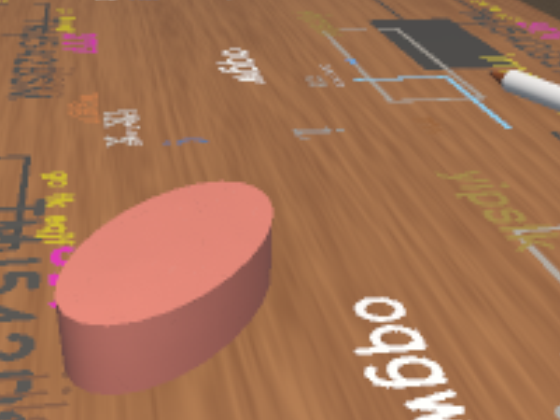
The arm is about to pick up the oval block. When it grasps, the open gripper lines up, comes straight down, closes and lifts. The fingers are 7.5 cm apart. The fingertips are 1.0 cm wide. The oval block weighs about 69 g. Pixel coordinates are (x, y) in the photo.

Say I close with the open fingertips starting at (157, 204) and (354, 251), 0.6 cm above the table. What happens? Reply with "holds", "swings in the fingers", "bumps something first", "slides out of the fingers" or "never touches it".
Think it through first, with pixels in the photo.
Way in: clear.
The fingers overlap it by 1.5 cm from their tips.
They meet a corner or a slope.
That's too steep for friction to hold.
Answer: slides out of the fingers
